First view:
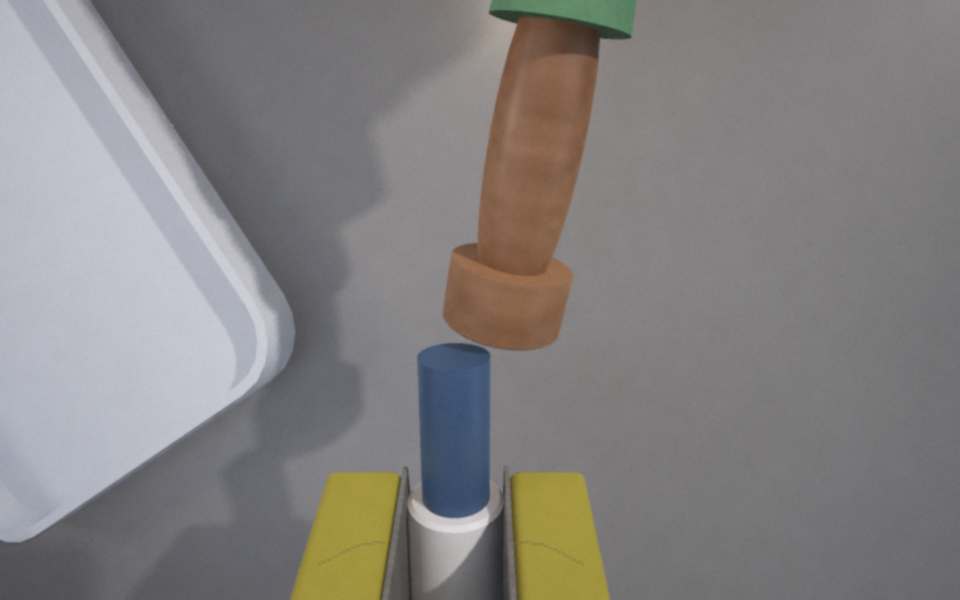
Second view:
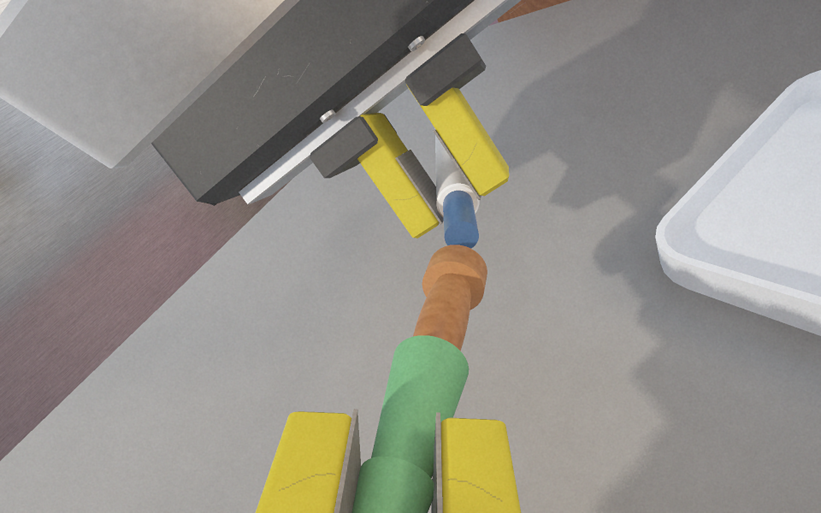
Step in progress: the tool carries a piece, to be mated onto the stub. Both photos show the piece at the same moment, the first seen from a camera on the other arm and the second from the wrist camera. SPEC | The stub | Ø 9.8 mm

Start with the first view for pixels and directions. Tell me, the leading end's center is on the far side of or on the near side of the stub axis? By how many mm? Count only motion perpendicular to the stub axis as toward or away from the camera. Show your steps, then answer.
The first view: leading end at (500, 322), stub at (454, 355)
The second view: leading end at (457, 269), stub at (461, 236)
Let g be the gap along the axis, d the offset away from the first view's camera, and s the offset to the right in the first view
s ≈ 6.5 mm
In the first view it looks 4.7 mm out along the axis: 0.93 g + 0.37 d - 0.02 s = 4.7
In the second view it looks 9.4 mm out along the axis: 0.49 g + 0.77 d + 0.41 s = 9.4
Solving: g = 2.3 mm, d = 7.3 mm
So: far side, 7.3 mm
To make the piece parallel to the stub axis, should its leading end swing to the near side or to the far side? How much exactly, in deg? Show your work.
If it were straight, the piece would be seen about 72° from end-on
It's seen about 66° from end-on
Its rear end leans 72 - 66 = 6° to the near side, so its leading end points to the far side
So: near side, 6°
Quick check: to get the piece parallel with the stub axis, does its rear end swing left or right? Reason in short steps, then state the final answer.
Leading end at (500, 322)
30 mm back along its center line: (543, 105)
If it were straight, that would be at (502, 102)
The difference has a component of 38.5 px right
At about 7.89 px/mm, that's 38.5 / 7.89 = 4.9 mm
Its rear end leans asin(4.9 / 30) = 9° that way, so its leading end points left
So: left
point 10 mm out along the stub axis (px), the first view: (452, 282)
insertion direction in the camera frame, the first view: [0.00, 0.96, 0.27]
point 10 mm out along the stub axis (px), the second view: (463, 255)
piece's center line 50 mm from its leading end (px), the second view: (419, 404)
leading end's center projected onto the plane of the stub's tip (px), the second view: (457, 265)
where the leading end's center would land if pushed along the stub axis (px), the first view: (500, 336)
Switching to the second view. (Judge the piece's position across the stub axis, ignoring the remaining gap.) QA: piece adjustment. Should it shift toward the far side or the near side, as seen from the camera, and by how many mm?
Near side, 9.6 mm
